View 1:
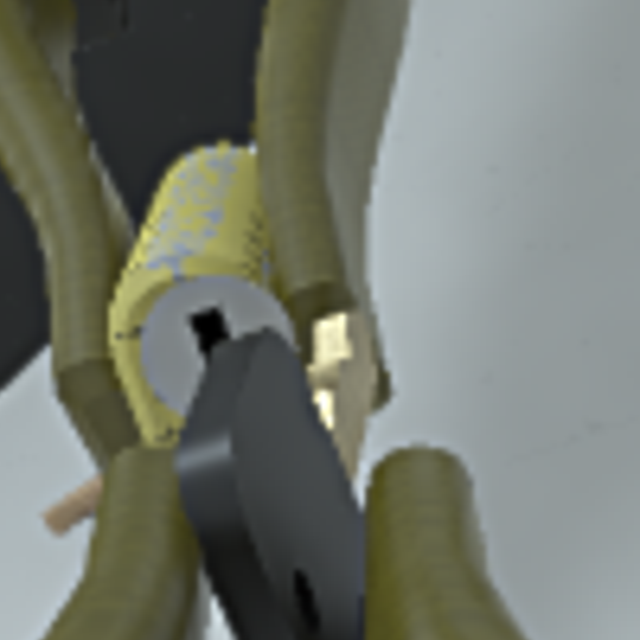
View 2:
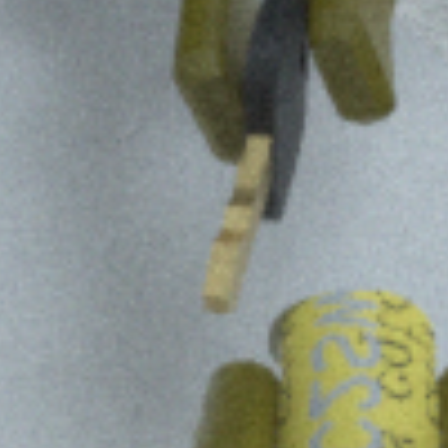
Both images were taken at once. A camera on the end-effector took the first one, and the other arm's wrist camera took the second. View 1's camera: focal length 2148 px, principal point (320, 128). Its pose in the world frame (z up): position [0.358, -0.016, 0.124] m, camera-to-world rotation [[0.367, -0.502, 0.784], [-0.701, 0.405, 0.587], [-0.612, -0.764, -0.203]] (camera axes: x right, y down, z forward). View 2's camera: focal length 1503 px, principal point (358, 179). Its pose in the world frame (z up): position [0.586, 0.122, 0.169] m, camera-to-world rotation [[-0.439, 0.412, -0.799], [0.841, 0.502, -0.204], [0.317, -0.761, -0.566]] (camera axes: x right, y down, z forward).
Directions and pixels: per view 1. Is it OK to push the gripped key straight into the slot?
No. Swing the gripped key's back end 4 degrees to the right and 7 degrees toward the viewer, pivoting on its leading end. Shift the gripped key 1.04 cm to the left and 0.49 cm away from the viewer. Then push it straight in.
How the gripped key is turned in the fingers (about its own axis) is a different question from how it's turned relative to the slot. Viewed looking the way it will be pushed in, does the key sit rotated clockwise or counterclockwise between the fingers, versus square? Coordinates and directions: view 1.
counterclockwise
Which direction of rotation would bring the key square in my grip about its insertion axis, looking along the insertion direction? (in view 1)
Clockwise
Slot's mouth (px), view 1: (218, 350)
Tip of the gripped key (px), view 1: (351, 327)
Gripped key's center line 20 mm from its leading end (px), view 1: (323, 437)
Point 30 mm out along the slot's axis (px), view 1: (187, 481)
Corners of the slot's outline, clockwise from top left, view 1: (186, 315), (219, 304), (249, 384), (216, 395)
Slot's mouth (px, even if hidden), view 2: (338, 343)
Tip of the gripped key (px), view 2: (215, 304)
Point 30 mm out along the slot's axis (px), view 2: (340, 137)
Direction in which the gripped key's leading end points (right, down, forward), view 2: [-0.12, 0.59, -0.80]
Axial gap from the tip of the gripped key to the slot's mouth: 0.53 cm
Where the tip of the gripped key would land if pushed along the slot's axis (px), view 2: (211, 345)
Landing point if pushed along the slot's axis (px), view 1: (352, 309)
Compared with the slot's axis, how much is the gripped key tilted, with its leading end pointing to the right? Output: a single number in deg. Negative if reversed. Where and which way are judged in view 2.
-7
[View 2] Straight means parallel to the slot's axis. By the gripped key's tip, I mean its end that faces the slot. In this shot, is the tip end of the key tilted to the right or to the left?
It's tilted to the left.
